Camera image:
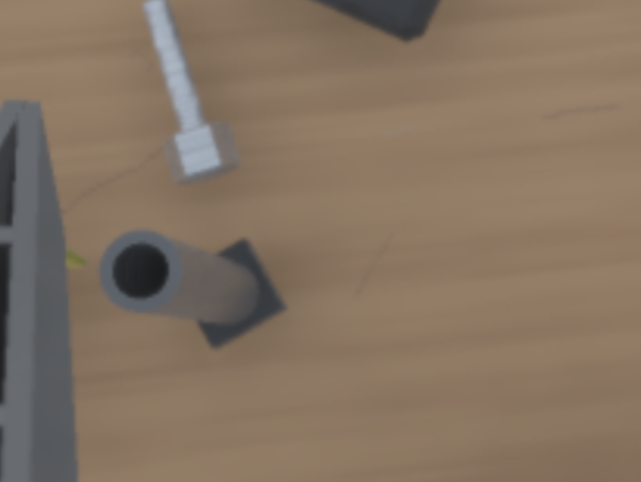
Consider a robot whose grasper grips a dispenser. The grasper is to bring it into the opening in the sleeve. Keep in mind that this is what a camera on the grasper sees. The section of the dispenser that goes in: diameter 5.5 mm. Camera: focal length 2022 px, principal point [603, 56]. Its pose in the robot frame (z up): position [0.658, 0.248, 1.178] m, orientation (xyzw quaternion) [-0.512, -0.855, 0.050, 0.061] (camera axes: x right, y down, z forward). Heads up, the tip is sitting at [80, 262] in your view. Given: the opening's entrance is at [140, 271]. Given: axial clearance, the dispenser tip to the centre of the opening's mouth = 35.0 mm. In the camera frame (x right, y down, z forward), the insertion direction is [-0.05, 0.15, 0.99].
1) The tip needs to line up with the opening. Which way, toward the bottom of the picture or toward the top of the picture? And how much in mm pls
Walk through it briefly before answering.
Tip at [80, 262], opening at [140, 271]
Gap along the axis ≈ 35.0 mm
Pushed straight in, it lands at [137, 275]
Its miss has a component of 4.8 px toward the bottom of the picture
Scale that way ≈ 8.07 px/mm
Offset = 4.8 / 8.07 = 0.6 mm
Answer: up, 0.6 mm
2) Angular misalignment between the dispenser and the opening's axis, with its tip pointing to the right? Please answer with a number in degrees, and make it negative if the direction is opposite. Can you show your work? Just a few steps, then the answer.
Tip at [80, 262]
10 mm back along its center line: [66, 257]
If it were straight, that would be at [60, 257]
The difference has a component of 5.4 px to the right
At about 9.86 px/mm, that's 5.4 / 9.86 = 0.5 mm
Its back end leans asin(0.5 / 10) = 3° that way, so its tip points to the left
Answer: -3
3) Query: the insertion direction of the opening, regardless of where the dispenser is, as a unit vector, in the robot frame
[0.00, 0.00, -1.00]
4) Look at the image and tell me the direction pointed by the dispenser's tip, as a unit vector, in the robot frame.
[0.03, -0.05, -1.00]
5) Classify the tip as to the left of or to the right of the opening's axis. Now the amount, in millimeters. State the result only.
left, 0.4 mm
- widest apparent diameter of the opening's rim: 57 px
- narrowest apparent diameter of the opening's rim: 55 px
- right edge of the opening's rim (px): [169, 271]
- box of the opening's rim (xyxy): [112, 243, 168, 298]
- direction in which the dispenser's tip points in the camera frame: [-0.11, 0.15, 0.98]
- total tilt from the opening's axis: 3°
